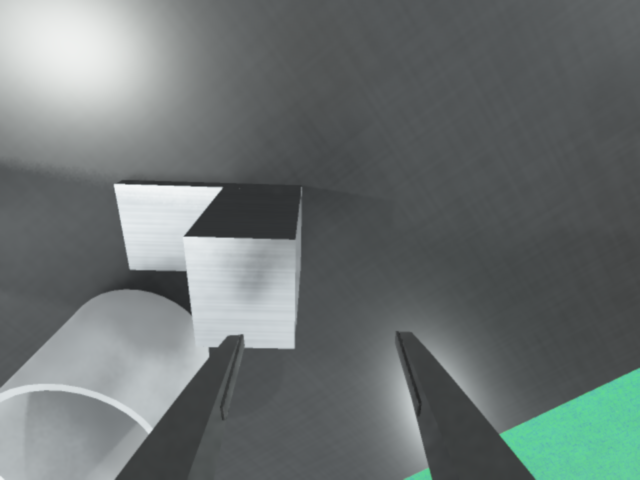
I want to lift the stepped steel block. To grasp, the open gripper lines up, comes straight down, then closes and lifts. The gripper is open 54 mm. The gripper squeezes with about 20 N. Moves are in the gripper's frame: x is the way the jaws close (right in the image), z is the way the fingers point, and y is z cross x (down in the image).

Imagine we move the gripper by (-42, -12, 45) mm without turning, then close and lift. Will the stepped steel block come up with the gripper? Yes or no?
No

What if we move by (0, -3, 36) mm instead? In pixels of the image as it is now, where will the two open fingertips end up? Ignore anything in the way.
(257, 282) and (379, 280)

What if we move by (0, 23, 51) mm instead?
(265, 312) and (372, 310)

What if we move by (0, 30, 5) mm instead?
(253, 391) and (388, 388)

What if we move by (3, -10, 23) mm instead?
(258, 283) and (392, 281)
